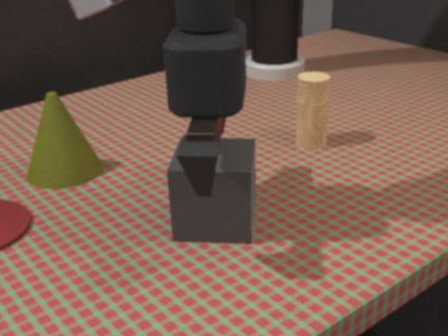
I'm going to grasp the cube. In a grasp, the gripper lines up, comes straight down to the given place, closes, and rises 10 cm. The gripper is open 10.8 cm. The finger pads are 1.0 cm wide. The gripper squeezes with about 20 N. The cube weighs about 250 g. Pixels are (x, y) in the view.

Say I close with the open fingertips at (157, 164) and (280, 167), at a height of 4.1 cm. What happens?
It's held firmly, and lifts cleanly.
